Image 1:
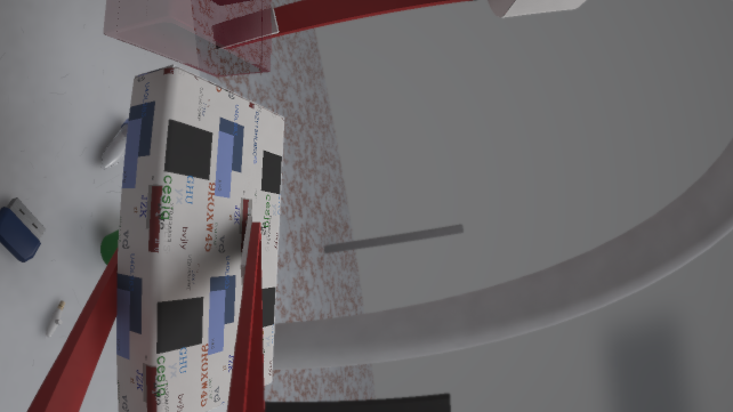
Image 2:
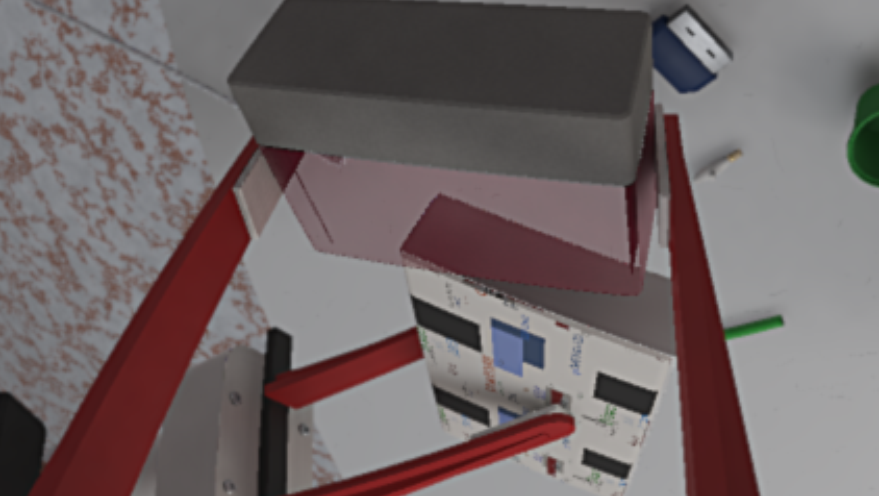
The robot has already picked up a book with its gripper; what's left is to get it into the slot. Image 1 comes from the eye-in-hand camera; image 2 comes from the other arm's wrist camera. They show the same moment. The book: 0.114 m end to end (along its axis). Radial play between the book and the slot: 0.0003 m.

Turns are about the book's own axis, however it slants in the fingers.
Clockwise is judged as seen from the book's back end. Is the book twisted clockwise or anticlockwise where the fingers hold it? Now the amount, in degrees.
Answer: Anticlockwise, 31 degrees

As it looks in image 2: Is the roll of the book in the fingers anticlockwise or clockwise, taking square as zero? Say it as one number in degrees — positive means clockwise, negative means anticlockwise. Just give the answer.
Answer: +31
